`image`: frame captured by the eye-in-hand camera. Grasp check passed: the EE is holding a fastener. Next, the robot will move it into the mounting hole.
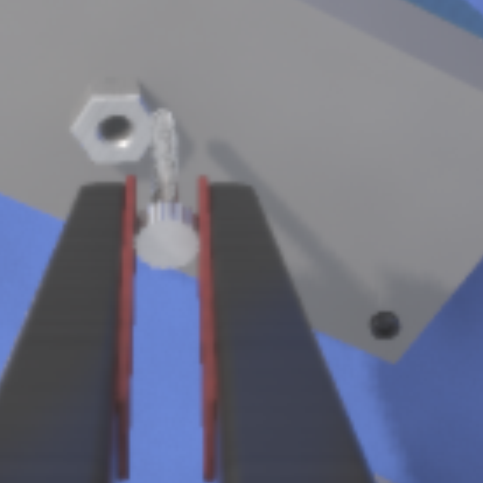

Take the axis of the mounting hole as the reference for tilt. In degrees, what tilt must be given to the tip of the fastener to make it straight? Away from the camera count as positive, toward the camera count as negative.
+3°
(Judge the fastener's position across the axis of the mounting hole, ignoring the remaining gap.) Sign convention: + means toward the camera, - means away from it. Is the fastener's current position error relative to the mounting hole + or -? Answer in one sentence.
The error is +.
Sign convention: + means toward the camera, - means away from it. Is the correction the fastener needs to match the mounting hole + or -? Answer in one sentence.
The correction is -.
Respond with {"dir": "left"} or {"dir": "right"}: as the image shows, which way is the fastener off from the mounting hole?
{"dir": "right"}
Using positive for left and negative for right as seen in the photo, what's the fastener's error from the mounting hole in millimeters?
-5.8 mm
